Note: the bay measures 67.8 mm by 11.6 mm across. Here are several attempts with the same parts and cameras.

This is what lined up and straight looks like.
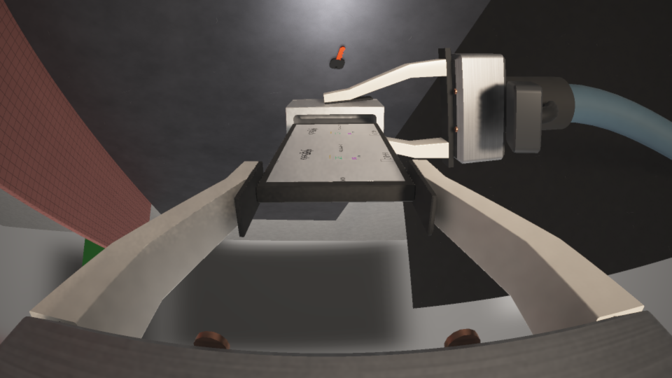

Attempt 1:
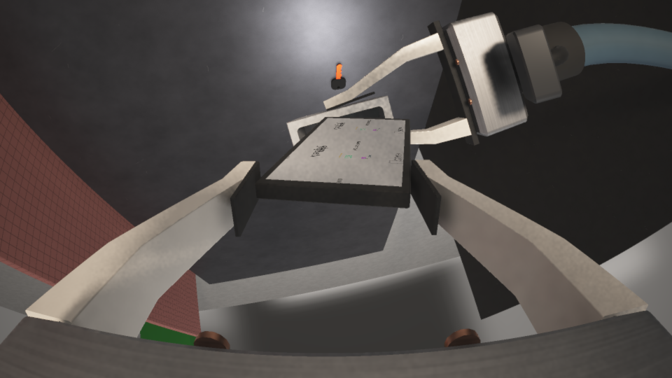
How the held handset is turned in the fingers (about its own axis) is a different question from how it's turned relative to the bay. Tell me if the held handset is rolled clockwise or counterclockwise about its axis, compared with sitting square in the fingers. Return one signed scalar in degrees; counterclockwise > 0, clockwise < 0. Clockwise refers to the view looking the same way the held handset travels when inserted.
0.9
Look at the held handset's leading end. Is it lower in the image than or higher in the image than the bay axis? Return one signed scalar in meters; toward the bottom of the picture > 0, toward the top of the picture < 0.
-0.002
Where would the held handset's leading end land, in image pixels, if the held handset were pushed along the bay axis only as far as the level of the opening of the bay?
[366, 121]

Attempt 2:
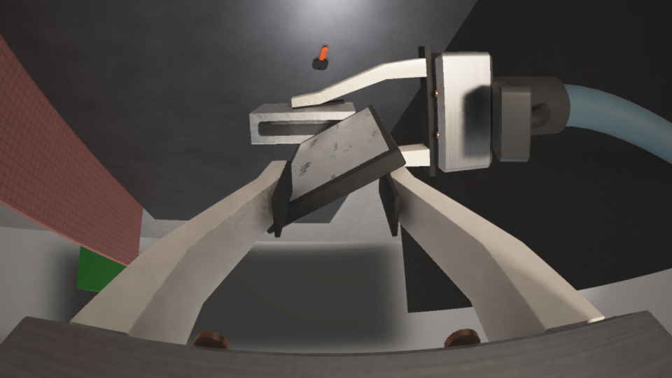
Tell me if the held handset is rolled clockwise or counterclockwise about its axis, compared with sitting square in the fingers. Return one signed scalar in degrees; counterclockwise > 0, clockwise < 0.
29.0
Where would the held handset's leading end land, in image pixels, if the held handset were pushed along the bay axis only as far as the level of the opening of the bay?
[336, 127]

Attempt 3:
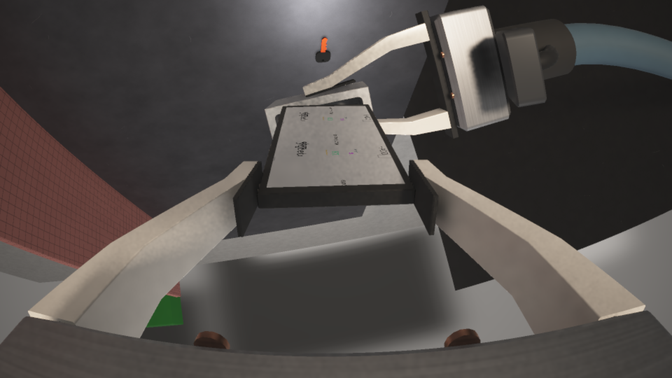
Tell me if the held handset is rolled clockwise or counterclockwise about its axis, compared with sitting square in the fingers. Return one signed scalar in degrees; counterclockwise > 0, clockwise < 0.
-0.5
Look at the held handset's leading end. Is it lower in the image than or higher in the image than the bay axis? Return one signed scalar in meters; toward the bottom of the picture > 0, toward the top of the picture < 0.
-0.004
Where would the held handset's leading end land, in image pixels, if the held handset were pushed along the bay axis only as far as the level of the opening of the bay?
[326, 107]

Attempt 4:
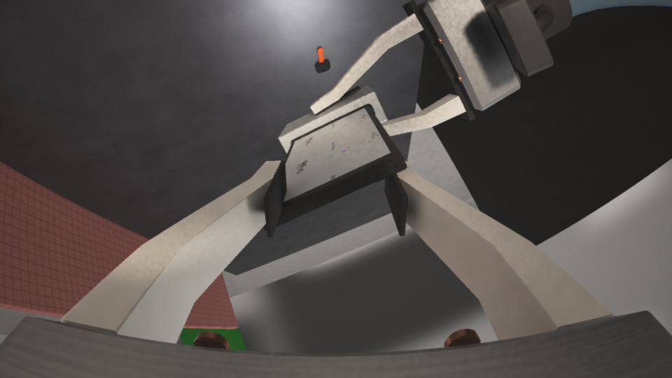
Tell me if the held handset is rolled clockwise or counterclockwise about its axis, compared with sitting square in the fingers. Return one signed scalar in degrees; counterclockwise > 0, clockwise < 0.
25.6
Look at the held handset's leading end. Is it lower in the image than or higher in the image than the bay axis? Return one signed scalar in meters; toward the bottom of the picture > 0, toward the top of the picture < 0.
-0.001
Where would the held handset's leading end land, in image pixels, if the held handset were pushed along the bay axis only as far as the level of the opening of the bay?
[331, 127]
